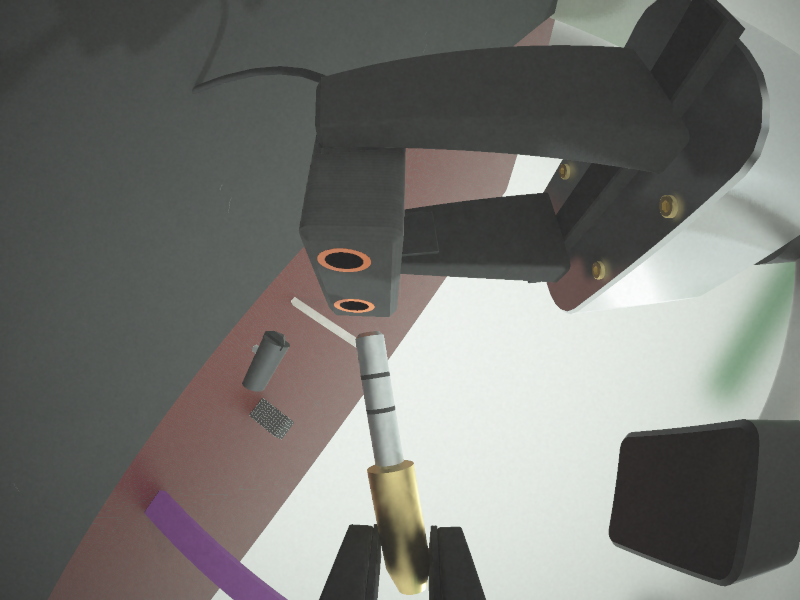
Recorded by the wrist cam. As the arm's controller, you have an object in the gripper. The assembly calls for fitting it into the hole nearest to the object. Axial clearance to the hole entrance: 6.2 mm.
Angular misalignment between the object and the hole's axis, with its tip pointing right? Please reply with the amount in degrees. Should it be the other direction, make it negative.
-11
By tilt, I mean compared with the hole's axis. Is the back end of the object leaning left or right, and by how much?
Right, 11°
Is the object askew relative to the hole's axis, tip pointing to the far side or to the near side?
Near side
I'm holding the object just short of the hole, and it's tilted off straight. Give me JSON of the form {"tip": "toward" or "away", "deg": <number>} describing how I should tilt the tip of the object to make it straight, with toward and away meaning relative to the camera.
{"tip": "away", "deg": 9}
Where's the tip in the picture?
(368, 332)
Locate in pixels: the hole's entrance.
(354, 305)
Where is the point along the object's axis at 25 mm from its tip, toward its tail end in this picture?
(386, 444)
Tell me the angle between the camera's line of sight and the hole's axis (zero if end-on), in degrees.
71
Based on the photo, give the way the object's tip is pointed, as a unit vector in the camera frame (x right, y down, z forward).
[-0.16, -0.97, 0.17]
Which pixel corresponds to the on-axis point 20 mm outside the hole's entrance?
(349, 394)
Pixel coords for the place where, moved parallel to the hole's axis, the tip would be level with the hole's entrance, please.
(370, 305)
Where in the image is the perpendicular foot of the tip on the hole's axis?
(352, 332)
